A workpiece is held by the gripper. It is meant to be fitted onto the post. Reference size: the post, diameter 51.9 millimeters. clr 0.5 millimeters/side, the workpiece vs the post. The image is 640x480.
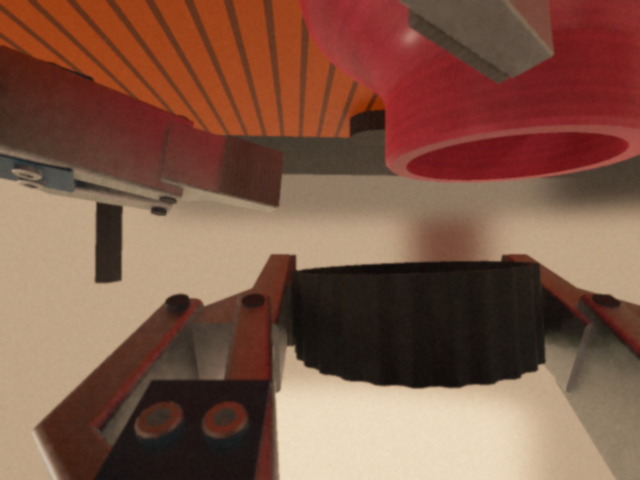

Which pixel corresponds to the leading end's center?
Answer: [406, 266]
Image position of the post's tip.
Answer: [504, 162]
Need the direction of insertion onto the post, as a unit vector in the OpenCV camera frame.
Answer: [0.00, -1.00, 0.03]
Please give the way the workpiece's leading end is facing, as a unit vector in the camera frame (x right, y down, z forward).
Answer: [-0.04, -1.00, 0.03]
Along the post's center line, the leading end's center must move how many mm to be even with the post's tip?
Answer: 23 mm
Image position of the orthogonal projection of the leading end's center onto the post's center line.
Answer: [505, 268]
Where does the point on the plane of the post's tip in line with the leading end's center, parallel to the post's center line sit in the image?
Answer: [406, 171]
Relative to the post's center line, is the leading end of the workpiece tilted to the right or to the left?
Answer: Left
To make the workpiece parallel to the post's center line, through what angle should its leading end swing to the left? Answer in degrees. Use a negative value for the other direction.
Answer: -3
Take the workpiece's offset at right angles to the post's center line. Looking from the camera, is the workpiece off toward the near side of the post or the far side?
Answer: Far side
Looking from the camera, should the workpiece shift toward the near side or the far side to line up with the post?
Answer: Near side
